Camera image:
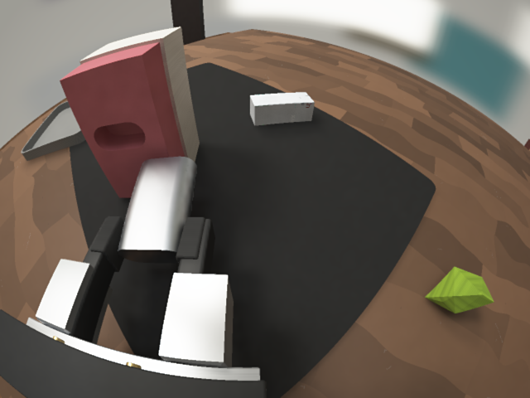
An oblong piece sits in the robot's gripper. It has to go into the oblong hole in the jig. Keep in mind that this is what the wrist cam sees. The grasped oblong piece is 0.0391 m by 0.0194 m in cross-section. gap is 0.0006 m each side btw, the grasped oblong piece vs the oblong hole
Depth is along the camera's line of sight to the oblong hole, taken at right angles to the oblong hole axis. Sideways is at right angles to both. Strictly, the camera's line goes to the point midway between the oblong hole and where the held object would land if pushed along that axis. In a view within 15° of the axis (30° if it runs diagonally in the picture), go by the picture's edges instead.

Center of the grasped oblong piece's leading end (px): [168, 168]
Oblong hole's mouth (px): [118, 137]
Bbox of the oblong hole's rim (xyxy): [94, 122, 145, 150]
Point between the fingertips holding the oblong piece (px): [156, 228]
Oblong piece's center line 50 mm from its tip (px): [153, 237]
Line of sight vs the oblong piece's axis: 49°
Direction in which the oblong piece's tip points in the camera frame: [-0.08, -0.82, 0.57]
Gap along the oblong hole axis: 5.7 mm
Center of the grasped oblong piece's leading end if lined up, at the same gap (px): [114, 142]
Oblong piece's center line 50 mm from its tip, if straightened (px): [149, 234]
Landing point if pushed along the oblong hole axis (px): [170, 162]

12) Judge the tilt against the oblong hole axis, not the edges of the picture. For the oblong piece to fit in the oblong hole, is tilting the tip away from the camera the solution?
Yes

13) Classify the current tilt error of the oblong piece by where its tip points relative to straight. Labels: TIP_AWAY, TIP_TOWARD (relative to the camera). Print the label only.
TIP_TOWARD

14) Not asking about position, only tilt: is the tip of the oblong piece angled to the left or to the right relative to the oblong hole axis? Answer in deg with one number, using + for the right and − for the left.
-3

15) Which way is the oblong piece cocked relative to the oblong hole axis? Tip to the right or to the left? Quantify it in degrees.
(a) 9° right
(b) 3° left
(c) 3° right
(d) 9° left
b

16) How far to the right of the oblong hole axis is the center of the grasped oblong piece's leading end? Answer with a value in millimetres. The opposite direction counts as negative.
+40.1

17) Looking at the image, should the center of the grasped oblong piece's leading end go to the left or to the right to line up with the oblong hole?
Left

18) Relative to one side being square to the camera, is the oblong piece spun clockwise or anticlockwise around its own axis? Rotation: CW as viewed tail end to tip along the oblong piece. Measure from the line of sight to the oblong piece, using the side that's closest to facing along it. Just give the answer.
Anticlockwise
